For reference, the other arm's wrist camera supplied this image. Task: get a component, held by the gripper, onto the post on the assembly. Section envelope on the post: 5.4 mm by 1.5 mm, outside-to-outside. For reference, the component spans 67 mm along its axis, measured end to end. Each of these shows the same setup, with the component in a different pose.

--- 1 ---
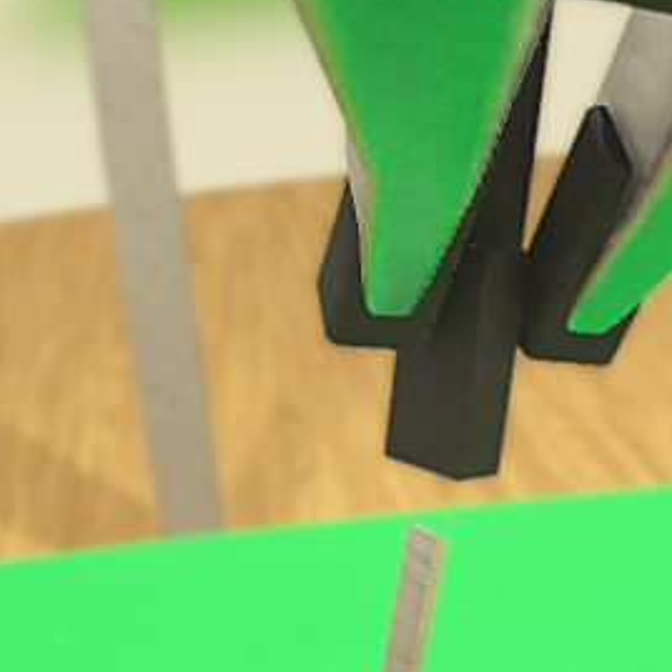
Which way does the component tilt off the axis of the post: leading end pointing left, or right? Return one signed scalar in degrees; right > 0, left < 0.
3
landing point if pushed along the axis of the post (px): [427, 536]
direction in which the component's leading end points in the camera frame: [-0.11, 0.92, 0.37]
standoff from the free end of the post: 8 mm

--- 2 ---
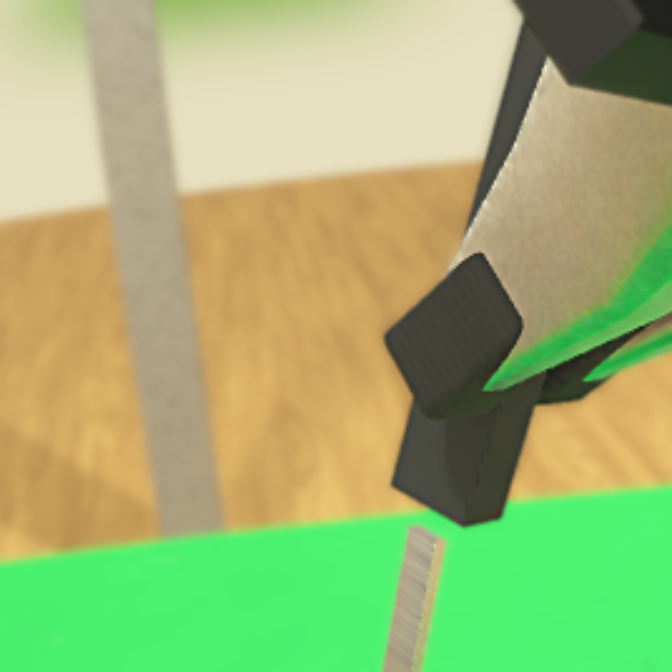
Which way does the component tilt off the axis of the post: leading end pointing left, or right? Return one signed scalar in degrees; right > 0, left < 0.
-5
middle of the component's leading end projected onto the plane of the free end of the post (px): [438, 537]
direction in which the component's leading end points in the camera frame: [-0.24, 0.85, 0.46]
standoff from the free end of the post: 4 mm

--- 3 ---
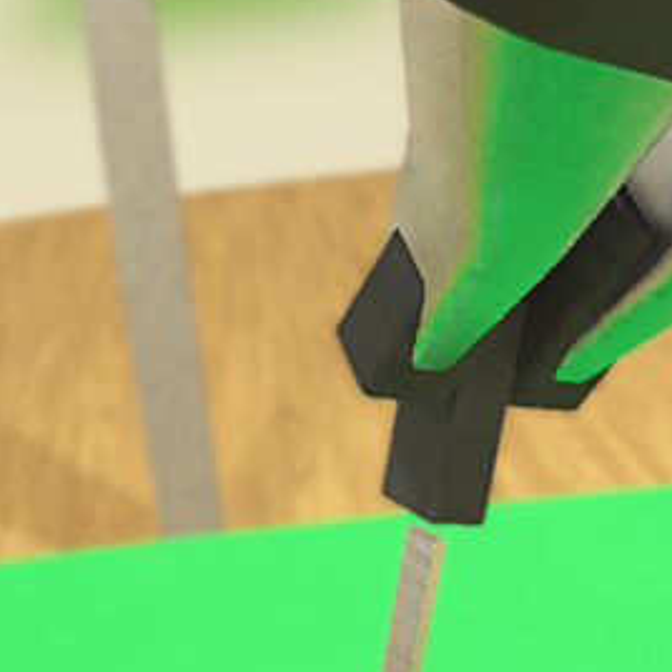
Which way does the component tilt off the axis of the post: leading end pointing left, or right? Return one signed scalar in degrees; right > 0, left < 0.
0
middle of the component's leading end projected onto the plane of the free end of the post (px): [427, 532]
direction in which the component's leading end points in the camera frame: [-0.17, 0.92, 0.35]
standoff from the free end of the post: 2 mm

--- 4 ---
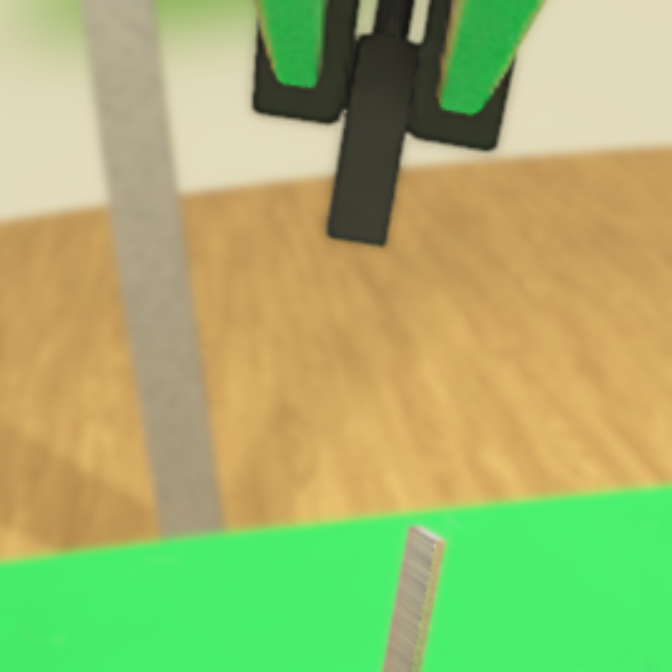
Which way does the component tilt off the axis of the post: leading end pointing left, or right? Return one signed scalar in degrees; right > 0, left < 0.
0
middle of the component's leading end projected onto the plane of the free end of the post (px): [316, 470]
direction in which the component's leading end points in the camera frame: [-0.17, 0.92, 0.35]
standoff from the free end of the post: 28 mm

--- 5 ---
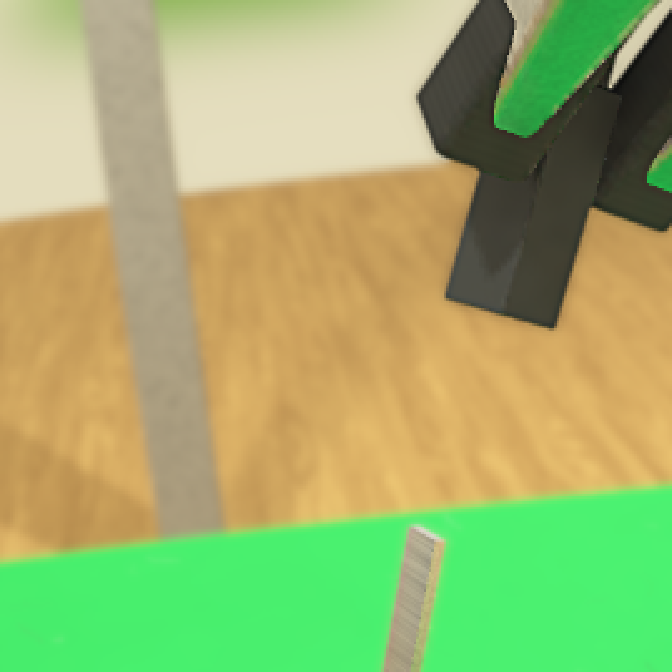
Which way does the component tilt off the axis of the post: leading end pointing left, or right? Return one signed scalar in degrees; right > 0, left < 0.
-5
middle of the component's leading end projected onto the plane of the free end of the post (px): [451, 558]
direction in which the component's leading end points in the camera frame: [-0.26, 0.93, 0.26]
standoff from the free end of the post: 25 mm

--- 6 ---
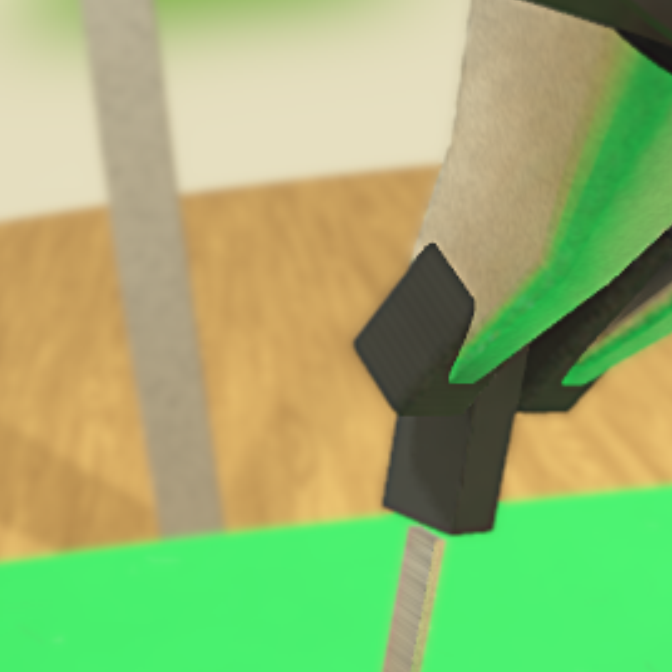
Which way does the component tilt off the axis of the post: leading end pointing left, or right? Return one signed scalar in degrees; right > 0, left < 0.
0
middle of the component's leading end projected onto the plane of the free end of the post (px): [433, 536]
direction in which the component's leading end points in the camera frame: [-0.16, 0.92, 0.35]
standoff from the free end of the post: 2 mm

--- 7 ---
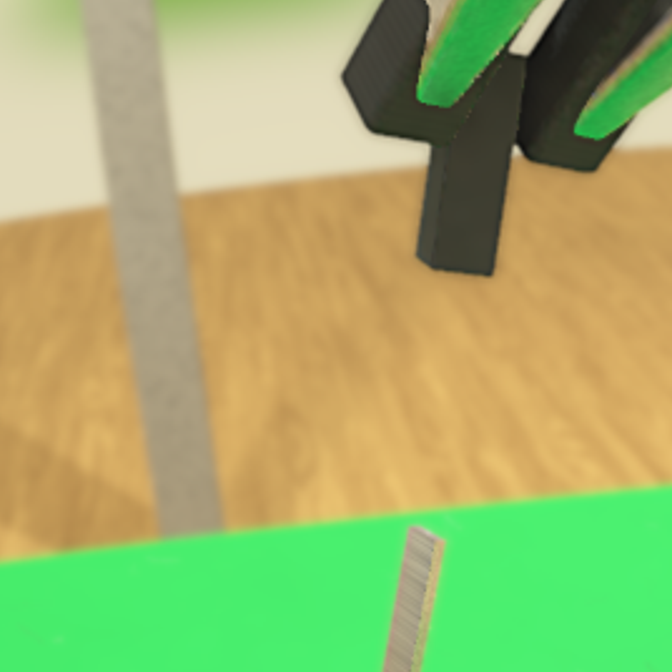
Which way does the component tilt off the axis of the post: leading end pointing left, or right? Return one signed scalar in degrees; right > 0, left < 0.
2
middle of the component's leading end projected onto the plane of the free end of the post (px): [407, 514]
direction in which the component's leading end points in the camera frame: [-0.13, 0.92, 0.38]
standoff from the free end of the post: 28 mm

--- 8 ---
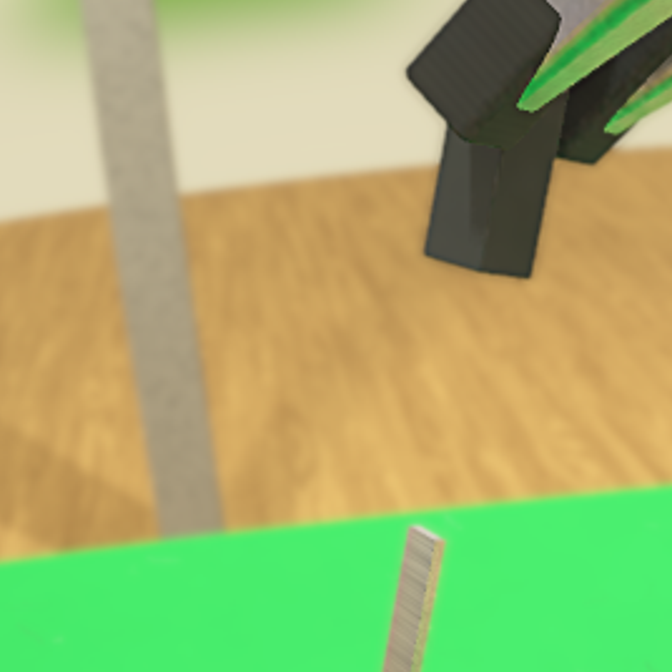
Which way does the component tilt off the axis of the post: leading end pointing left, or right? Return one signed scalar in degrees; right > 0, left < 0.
0
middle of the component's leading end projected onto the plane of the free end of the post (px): [426, 532]
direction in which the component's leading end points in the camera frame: [-0.17, 0.92, 0.35]
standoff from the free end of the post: 29 mm
